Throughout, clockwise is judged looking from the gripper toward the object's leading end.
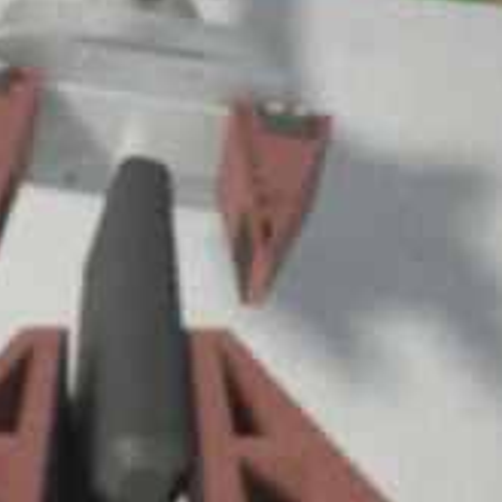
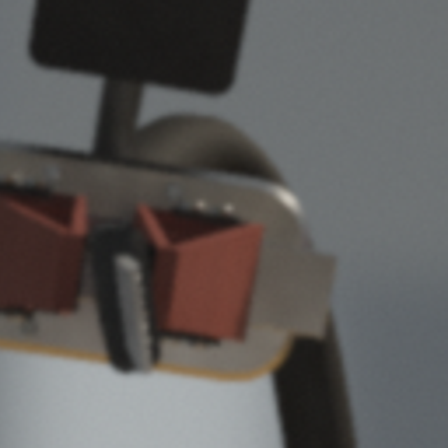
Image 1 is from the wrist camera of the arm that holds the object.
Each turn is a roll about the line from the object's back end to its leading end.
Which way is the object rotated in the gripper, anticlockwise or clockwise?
clockwise

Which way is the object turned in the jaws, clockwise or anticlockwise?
clockwise
